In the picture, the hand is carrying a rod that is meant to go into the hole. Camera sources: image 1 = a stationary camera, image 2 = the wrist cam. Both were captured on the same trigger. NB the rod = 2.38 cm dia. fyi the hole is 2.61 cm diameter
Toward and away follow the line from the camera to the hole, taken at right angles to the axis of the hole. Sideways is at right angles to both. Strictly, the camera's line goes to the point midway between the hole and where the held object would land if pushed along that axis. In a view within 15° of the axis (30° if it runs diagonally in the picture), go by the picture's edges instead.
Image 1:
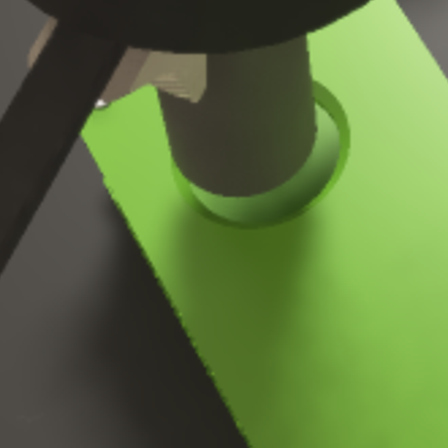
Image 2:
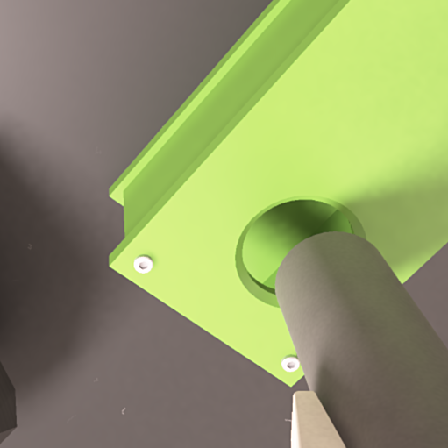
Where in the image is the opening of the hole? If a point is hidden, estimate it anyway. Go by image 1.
(261, 147)

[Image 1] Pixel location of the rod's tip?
(243, 131)

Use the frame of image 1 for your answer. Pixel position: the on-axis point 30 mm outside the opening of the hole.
(229, 63)

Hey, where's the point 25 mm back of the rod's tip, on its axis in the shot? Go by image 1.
(230, 59)

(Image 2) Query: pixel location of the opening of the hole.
(300, 254)

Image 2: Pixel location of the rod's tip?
(331, 283)

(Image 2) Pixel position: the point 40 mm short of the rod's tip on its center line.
(394, 404)

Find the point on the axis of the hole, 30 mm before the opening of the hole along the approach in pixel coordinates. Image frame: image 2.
(338, 338)

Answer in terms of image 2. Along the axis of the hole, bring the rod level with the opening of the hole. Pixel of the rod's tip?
(316, 251)

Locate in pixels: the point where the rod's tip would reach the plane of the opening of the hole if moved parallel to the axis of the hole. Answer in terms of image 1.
(256, 165)

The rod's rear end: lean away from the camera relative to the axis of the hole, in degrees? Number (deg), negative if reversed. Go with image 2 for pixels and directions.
-5

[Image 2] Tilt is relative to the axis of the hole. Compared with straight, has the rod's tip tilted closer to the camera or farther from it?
Farther from the camera.
